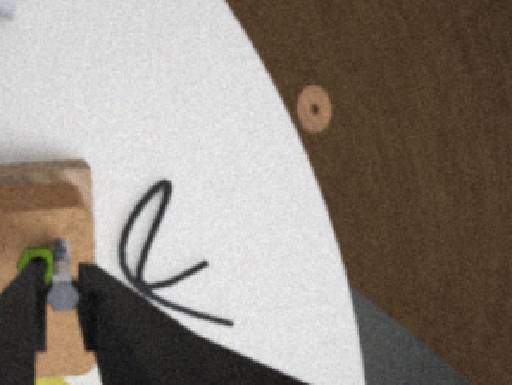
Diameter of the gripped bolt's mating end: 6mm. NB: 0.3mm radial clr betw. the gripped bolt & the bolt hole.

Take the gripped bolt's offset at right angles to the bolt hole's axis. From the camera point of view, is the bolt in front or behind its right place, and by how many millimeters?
In front, 9 mm
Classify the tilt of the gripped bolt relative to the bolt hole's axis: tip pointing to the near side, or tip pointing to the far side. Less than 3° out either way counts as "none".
none
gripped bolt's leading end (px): (60, 245)
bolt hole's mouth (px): (37, 266)
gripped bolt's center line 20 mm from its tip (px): (61, 264)
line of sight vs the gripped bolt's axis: 19°
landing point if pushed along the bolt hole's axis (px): (60, 245)
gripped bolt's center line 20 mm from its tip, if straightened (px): (62, 266)
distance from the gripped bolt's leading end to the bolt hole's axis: 13 mm
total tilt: 2°
